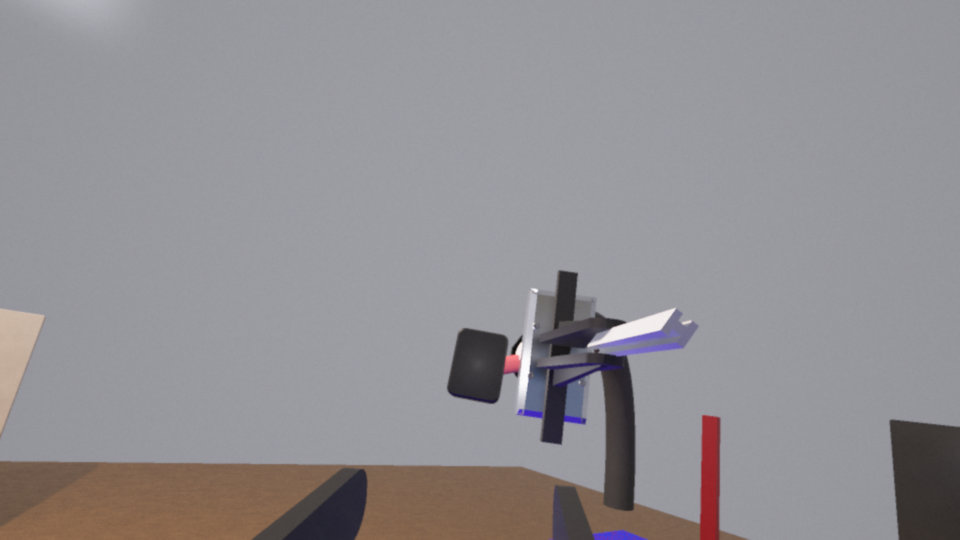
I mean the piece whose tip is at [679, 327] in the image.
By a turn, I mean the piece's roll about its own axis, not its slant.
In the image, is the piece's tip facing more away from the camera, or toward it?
Toward

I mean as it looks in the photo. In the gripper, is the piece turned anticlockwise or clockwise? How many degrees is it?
31.4° clockwise

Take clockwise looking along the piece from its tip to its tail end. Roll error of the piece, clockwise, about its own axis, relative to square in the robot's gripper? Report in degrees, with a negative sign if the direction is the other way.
31.4

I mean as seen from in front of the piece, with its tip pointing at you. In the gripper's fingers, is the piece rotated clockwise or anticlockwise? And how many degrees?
31.4° clockwise

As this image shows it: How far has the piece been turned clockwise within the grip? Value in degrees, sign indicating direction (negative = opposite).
31.4
